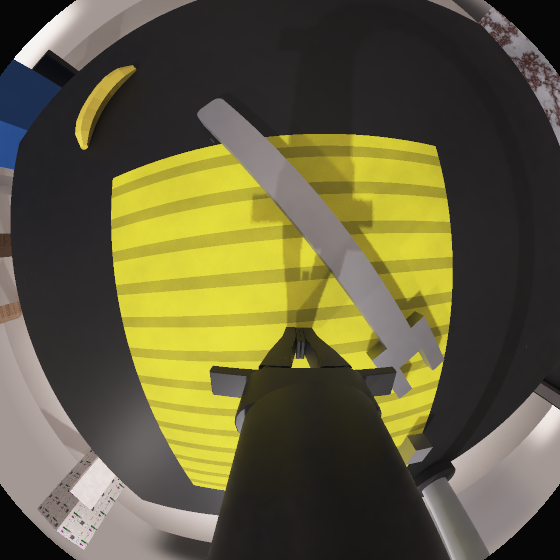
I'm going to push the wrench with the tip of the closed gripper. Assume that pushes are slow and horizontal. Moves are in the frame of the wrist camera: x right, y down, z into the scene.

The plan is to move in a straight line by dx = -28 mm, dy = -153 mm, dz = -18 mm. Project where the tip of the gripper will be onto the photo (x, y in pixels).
(260, 131)

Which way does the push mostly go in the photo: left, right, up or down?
up

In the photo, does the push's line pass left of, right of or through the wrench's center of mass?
Left of it

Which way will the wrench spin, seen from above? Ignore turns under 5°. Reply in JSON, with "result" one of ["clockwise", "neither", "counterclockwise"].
{"result": "clockwise"}

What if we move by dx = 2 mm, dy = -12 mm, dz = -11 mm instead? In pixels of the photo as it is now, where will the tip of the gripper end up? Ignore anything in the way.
(303, 321)
